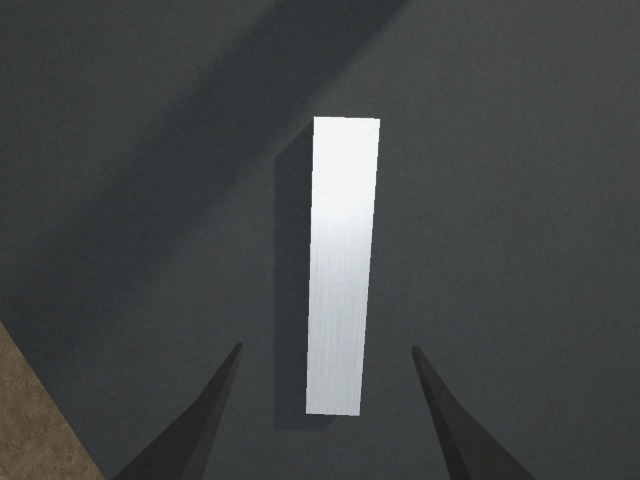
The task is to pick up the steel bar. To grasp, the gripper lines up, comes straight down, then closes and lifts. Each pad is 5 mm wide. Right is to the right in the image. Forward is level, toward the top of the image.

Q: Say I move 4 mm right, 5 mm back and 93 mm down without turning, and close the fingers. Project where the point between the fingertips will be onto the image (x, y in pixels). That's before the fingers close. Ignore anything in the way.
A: (334, 281)

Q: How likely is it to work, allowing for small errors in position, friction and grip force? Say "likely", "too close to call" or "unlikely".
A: too close to call

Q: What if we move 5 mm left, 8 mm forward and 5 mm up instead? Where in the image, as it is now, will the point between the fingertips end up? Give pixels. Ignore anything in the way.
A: (314, 336)

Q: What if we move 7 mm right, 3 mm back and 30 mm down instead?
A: (341, 324)

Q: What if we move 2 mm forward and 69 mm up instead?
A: (326, 476)

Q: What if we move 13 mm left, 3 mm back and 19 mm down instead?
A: (300, 332)

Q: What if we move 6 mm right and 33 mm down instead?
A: (339, 314)

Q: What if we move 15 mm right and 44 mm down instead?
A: (355, 305)

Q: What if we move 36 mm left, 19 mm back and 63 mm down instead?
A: (266, 321)

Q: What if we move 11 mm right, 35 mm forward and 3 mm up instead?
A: (354, 275)
